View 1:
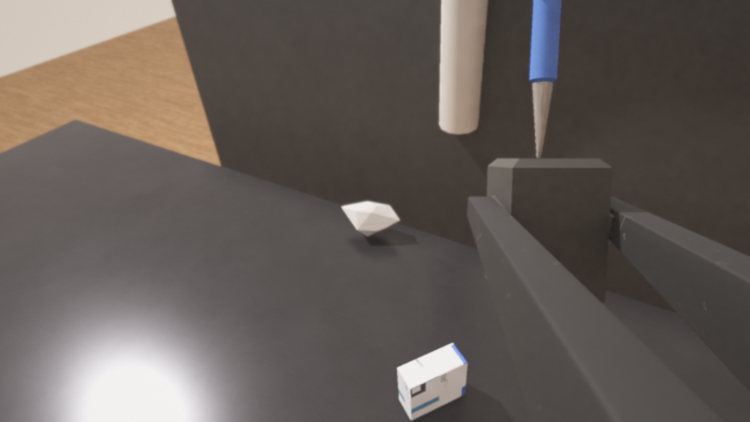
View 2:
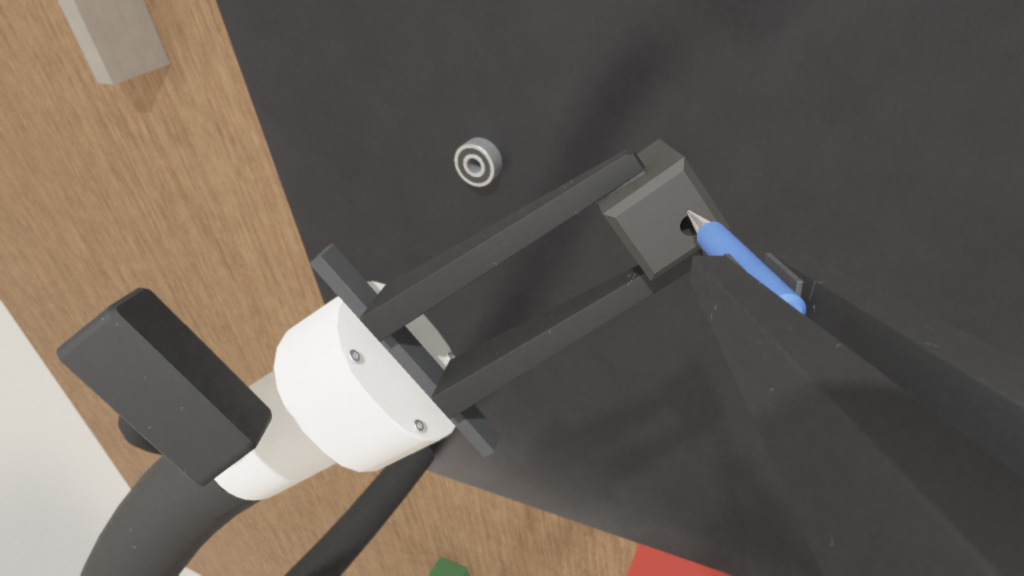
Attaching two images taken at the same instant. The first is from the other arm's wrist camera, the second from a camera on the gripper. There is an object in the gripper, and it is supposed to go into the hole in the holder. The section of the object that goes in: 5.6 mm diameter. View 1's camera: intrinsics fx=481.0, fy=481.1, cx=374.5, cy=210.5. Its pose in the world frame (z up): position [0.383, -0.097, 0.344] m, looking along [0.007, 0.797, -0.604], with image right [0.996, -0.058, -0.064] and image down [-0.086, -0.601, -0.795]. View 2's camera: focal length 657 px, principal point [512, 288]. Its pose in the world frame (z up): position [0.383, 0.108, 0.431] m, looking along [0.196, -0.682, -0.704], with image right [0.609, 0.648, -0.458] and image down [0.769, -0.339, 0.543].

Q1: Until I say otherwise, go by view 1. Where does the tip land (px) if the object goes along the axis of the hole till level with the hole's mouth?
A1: [538, 158]
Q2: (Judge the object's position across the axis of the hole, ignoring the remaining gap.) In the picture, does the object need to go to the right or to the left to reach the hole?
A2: It needs to go to the right.
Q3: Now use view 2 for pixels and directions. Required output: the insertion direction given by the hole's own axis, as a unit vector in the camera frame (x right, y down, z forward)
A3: [0.01, -0.36, 0.93]
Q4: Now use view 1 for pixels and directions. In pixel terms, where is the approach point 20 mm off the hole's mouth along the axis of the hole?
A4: [556, 87]
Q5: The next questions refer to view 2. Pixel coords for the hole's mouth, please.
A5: [691, 225]
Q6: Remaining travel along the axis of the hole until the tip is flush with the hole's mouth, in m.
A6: 0.000 m
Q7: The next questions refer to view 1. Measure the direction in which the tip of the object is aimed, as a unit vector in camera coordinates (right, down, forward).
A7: [-0.02, 0.99, 0.11]
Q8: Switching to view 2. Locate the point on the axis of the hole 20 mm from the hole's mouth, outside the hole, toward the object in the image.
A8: [710, 246]
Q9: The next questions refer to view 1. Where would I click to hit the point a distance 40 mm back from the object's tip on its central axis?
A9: [546, 16]
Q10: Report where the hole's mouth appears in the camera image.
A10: [553, 158]
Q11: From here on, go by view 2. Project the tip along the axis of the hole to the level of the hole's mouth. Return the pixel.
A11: [688, 212]
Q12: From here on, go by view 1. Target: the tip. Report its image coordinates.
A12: [538, 158]
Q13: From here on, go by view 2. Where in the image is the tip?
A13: [688, 212]
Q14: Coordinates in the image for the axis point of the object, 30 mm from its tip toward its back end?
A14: [720, 245]
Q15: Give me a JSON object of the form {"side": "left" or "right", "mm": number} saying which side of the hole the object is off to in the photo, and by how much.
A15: {"side": "left", "mm": 1}
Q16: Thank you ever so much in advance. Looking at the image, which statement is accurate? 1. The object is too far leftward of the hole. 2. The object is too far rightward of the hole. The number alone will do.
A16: 1
